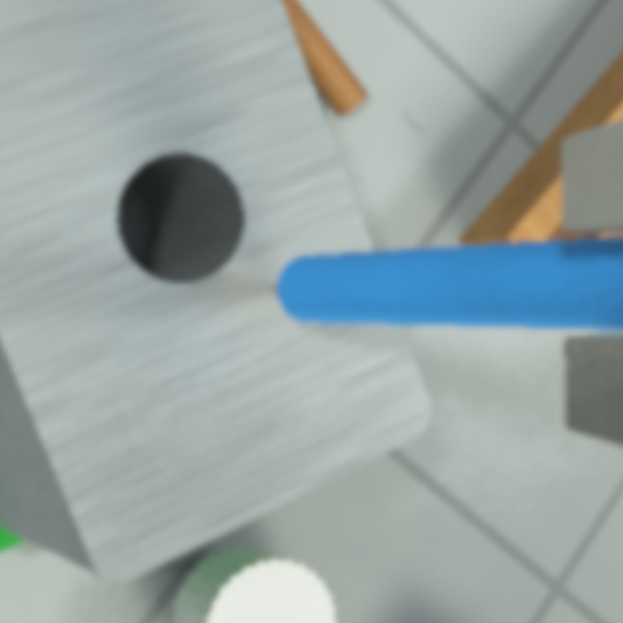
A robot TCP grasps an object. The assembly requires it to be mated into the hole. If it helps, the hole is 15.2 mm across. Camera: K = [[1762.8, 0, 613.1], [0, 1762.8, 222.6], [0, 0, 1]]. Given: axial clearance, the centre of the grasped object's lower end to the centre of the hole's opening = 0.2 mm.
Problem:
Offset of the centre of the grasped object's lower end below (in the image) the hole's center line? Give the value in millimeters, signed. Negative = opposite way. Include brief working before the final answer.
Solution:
Leading end at (274, 289), hole at (181, 218)
Gap along the axis ≈ 0.2 mm
Pushed straight in, it lands at (274, 289)
Its miss has a component of 75.5 px toward the bottom of the picture
Scale that way ≈ 8.57 px/mm
Offset = 75.5 / 8.57 = 8.8 mm
=> 8.8

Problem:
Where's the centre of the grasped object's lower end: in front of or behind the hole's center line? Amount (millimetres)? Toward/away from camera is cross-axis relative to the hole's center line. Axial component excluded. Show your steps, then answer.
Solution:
Leading end at (274, 289), hole at (181, 218)
Gap along the axis ≈ 0.2 mm
Pushed straight in, it lands at (274, 289)
Its miss has a component of 89.4 px away from the viewer
Scale that way ≈ 8.25 px/mm
Offset = 89.4 / 8.25 = 10.8 mm
=> 10.8 mm behind

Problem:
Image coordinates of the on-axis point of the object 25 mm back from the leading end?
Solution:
(361, 287)

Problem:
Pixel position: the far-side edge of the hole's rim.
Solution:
(244, 215)

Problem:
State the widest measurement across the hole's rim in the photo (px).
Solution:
131

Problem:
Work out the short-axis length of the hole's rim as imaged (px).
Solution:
127

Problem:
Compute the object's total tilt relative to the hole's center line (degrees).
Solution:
0
